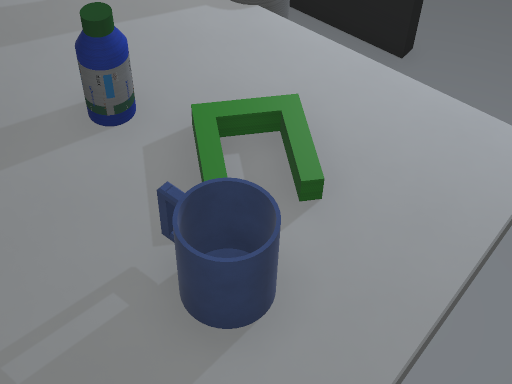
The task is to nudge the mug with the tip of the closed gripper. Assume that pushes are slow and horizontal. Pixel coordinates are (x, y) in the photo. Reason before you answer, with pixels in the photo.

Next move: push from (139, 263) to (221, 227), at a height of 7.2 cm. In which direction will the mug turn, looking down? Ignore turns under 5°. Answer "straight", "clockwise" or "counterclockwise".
Center of mass: (221, 255)
Looking along the push, its line passes 0.1 cm left of the center of mass.
That leaves almost no lever to turn it.
Answer: straight
